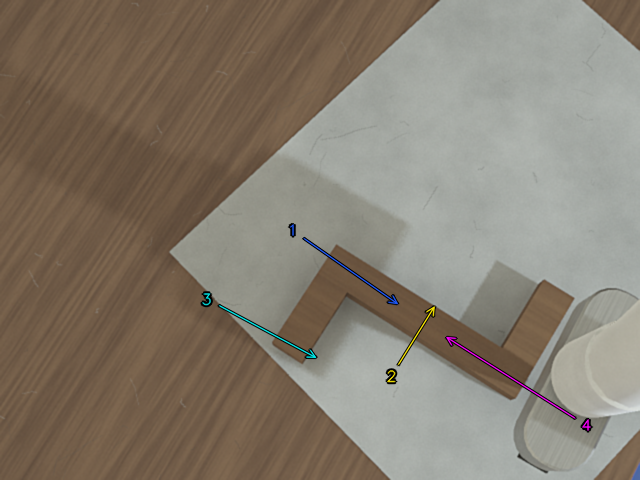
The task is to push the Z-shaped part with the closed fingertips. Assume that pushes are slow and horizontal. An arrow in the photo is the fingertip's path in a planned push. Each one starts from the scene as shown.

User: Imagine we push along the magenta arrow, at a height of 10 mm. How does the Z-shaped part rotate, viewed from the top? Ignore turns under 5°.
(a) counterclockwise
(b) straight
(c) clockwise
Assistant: b

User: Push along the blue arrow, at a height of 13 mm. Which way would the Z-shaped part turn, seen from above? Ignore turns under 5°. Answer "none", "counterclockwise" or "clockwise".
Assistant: none

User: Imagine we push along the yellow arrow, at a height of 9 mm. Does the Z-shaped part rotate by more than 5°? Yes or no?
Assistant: No
